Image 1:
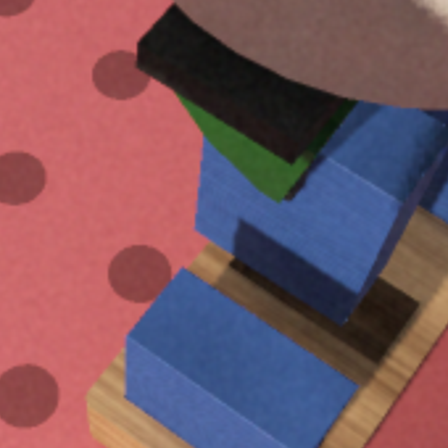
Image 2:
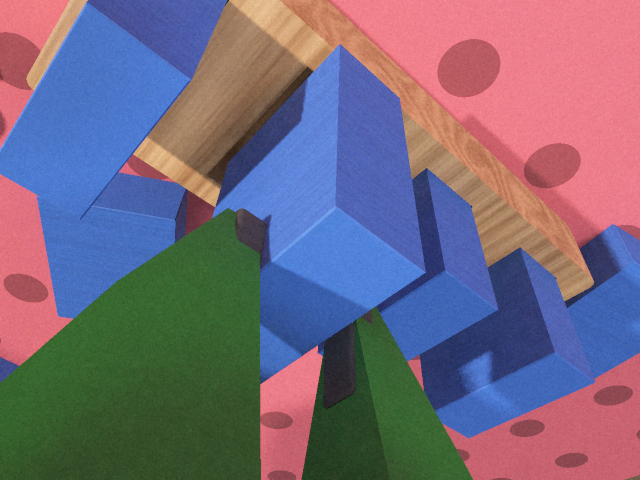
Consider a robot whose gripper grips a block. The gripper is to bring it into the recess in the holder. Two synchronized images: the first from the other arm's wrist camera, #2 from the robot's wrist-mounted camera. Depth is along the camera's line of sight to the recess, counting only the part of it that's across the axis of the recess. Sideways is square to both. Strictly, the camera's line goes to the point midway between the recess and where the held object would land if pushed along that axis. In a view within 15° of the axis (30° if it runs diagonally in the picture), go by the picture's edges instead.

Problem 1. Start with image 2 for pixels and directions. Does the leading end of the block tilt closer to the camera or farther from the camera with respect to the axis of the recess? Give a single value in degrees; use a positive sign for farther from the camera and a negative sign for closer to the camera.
1.0
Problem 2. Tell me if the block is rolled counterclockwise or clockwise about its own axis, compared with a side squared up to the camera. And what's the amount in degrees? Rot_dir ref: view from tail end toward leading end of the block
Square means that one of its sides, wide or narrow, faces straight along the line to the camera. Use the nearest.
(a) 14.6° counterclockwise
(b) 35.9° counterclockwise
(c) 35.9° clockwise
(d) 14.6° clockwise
c
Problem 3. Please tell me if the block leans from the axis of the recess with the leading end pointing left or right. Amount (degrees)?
right, 0.4°
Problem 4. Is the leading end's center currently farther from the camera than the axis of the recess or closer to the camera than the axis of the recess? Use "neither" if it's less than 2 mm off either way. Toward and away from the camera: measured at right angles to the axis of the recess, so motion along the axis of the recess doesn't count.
closer
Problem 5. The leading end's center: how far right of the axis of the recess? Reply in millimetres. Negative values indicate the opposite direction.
6.2
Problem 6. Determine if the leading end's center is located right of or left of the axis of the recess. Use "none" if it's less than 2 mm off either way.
right
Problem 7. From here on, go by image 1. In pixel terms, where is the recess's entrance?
(323, 284)
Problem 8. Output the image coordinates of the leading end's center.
(288, 248)
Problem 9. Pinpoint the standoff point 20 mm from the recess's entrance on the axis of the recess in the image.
(340, 246)
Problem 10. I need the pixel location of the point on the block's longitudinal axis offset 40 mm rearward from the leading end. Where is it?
(315, 159)
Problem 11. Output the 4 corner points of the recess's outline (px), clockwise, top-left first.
(273, 208), (420, 303), (377, 364), (227, 265)
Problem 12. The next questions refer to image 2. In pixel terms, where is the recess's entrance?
(282, 147)
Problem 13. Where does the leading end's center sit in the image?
(309, 131)
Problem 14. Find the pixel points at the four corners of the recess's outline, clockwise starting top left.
(307, 66), (366, 117), (262, 212), (206, 175)
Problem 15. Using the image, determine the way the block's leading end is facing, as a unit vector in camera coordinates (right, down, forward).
[0.04, -0.66, 0.75]
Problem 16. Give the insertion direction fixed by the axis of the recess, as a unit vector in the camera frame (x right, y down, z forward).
[0.03, -0.67, 0.74]
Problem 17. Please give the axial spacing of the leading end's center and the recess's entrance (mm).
5.3 mm
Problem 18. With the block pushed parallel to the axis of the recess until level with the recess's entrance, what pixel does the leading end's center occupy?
(310, 119)
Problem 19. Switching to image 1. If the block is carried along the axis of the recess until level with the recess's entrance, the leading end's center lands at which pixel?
(285, 258)
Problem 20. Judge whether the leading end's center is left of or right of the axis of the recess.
left
